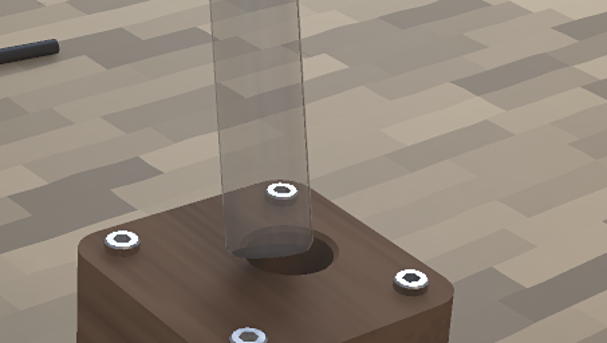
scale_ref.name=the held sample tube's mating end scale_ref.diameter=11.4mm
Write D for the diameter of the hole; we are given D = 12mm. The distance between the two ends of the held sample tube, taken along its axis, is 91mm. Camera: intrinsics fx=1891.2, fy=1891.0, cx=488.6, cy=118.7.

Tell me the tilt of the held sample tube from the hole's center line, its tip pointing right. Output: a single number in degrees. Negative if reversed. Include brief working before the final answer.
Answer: Tip at (269, 250)
30 mm back along its center line: (255, 20)
If it were straight, that would be at (282, 39)
The difference has a component of 29.6 px left
At about 8.02 px/mm, that's 29.6 / 8.02 = 3.7 mm
Its upper end leans asin(3.7 / 30) = 7° that way, so its tip points right
Answer: 7
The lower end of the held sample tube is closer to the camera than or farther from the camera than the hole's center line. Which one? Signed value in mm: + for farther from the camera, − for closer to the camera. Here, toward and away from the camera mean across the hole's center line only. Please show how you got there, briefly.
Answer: Tip at (269, 250), hole at (289, 249)
Gap along the axis ≈ 3.3 mm
Pushed straight in, it lands at (268, 272)
Its miss has a component of 24.0 px closer to the camera
Scale that way ≈ 3.83 px/mm
Offset = 24.0 / 3.83 = 6.3 mm
Answer: -6.3
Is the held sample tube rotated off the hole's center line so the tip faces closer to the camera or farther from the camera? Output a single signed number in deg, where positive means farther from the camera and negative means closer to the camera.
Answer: -20
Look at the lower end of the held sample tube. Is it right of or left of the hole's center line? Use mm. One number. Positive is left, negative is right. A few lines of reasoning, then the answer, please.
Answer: Tip at (269, 250), hole at (289, 249)
Gap along the axis ≈ 3.3 mm
Pushed straight in, it lands at (268, 272)
Its miss has a component of 19.3 px left
Scale that way ≈ 7.61 px/mm
Offset = 19.3 / 7.61 = 2.5 mm
Answer: 2.5
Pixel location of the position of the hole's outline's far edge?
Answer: (290, 227)
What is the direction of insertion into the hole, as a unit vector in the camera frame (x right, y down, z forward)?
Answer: [-0.10, 0.90, 0.43]
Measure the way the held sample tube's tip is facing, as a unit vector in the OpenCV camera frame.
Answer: [0.05, 0.99, 0.11]
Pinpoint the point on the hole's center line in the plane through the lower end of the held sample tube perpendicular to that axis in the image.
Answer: (290, 228)
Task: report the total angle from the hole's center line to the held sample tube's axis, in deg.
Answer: 21
